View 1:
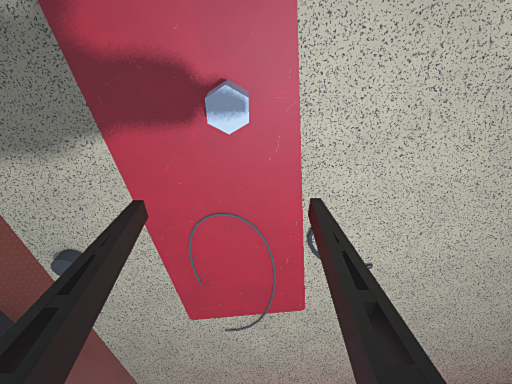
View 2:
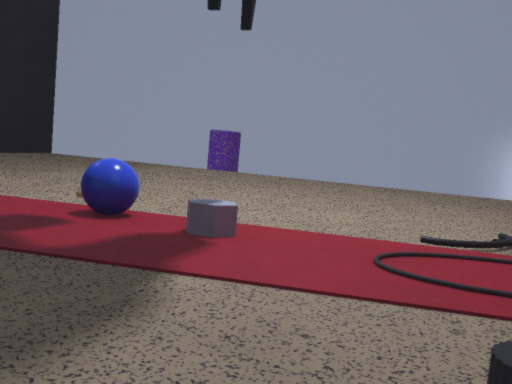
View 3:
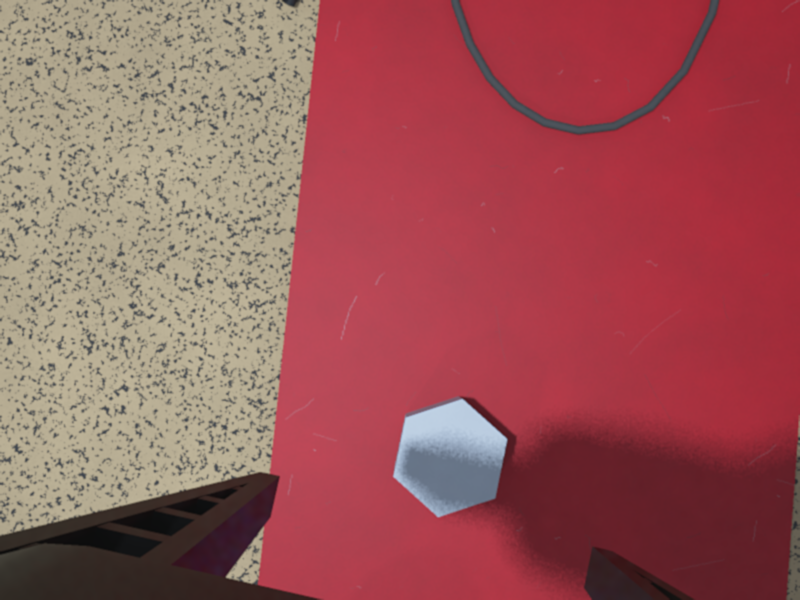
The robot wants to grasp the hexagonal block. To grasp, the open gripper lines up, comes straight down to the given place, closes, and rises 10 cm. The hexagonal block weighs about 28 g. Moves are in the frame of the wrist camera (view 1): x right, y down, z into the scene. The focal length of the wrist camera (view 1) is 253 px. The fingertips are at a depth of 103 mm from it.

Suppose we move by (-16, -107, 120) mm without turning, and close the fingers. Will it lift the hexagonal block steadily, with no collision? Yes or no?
No
